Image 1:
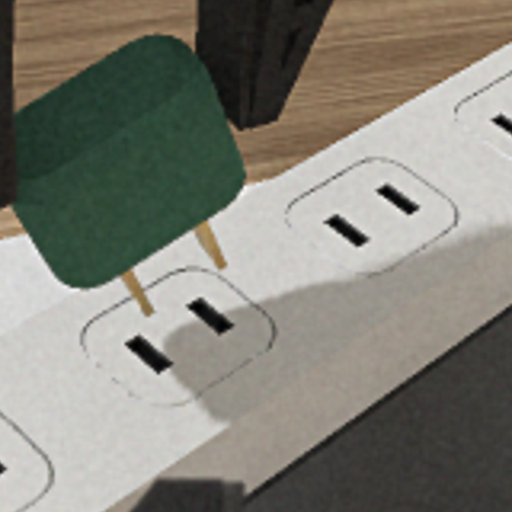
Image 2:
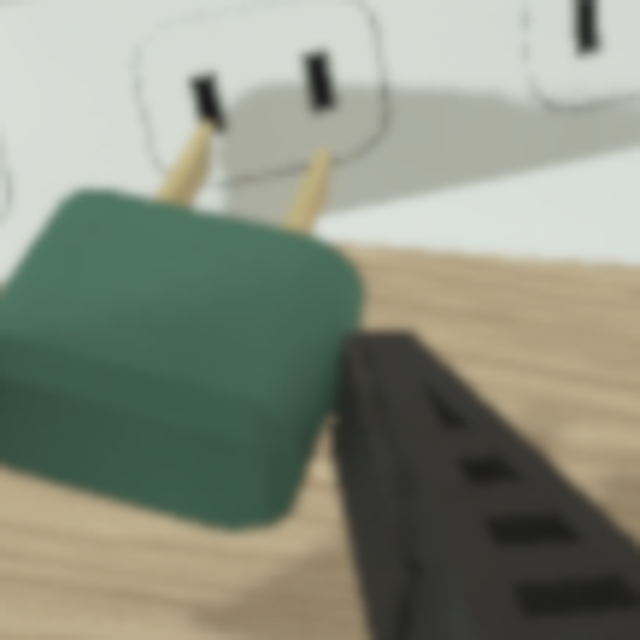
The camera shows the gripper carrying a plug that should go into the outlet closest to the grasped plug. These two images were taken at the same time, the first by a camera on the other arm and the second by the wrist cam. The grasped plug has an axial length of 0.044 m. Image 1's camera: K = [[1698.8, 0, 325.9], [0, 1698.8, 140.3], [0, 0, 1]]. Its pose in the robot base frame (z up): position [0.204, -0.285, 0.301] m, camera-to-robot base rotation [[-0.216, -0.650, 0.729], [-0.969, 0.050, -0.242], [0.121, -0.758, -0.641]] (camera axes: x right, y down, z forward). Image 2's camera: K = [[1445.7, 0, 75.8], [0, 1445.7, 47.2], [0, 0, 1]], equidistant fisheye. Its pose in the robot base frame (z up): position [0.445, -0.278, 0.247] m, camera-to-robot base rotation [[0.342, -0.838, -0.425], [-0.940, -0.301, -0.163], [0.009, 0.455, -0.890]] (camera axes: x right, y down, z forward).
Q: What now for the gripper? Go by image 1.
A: Tilt the plug's rear end 17° right and 16° away from the camera, pivoting on its tip. Turn it 13° counterclockwise, as seen from its rear end. Shift the plug 1.1 mm right and 1.2 mm away from the camera. Then slide it straight in.
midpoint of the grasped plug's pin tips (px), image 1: (177, 278)
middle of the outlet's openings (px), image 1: (179, 334)
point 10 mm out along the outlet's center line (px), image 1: (184, 289)
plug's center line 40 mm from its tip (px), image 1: (101, 126)
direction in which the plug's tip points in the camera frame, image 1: [0.18, 0.56, 0.81]
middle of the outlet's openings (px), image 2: (264, 93)
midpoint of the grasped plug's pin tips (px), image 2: (264, 159)
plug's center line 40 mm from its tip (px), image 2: (129, 419)
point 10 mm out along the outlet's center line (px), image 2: (275, 139)
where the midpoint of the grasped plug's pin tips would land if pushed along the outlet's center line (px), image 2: (250, 96)
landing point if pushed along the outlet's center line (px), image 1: (172, 339)
